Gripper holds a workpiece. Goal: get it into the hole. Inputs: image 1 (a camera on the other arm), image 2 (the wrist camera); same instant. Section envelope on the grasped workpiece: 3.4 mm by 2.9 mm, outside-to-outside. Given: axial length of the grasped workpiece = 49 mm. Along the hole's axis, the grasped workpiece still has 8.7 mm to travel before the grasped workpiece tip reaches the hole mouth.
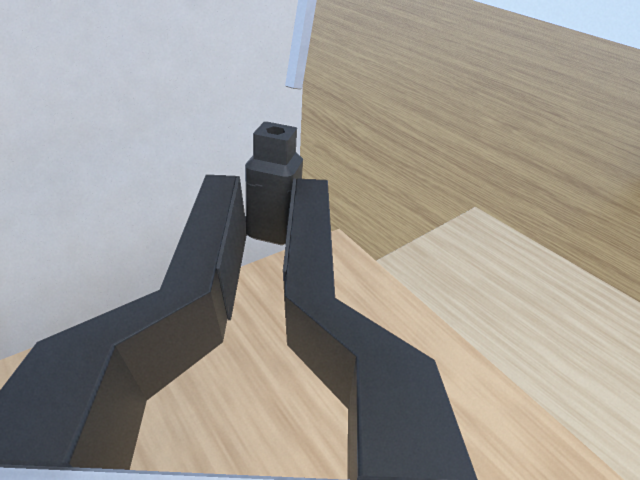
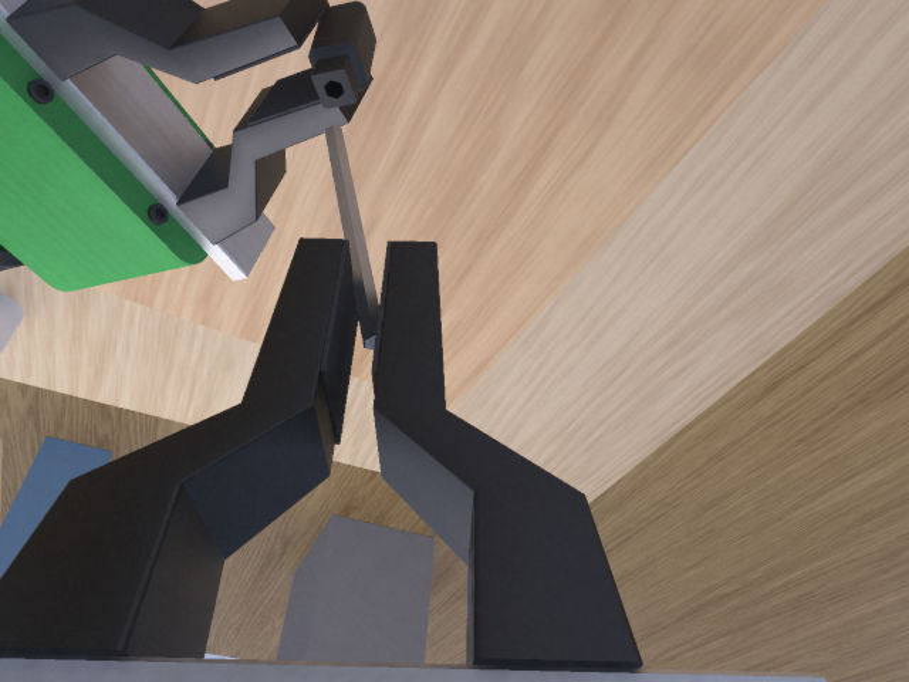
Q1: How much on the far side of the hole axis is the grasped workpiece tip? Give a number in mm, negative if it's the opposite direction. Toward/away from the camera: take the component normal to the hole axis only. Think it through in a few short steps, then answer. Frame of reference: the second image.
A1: The second image: tip at [333, 132], hole at [334, 89]
The first image: tip at [293, 87], hole at [275, 130]
Let g be the gap along the axis, d the offset away from the second image's camera, and s the offset to the right in the second image
s ≈ 1.6 mm
In the second image it looks 6.8 mm out along the axis: 0.53 g + 0.84 d - 0.01 s = 6.8
In the first image it looks 7.5 mm out along the axis: 0.91 g - 0.32 d + 0.27 s = 7.5
Solving: g = 8.7 mm, d = 2.6 mm
Final answer: 2.6
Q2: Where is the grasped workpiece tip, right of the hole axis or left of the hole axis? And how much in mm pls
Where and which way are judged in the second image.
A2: 1.6 mm right
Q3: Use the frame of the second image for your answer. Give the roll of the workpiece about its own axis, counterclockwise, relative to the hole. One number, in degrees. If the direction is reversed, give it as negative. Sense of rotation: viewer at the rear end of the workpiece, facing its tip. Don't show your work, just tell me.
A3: -14
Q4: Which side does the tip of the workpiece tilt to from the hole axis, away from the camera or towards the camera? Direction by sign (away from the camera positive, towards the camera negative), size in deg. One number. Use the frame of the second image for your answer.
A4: 5
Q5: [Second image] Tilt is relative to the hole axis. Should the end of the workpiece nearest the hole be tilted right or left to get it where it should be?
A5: right
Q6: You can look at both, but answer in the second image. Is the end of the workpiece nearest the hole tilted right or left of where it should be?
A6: left
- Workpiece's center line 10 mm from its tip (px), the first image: [303, 26]
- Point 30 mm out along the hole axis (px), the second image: [307, 197]
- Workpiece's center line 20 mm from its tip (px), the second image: [347, 204]
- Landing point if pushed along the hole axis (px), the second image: [340, 104]
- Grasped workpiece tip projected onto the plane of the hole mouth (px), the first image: [291, 133]
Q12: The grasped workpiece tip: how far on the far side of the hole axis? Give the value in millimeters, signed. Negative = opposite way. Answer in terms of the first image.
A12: -0.9
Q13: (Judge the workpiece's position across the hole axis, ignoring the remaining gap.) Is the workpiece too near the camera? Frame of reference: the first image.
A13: Yes
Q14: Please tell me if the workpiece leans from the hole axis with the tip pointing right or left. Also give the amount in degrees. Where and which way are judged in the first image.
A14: 7° left
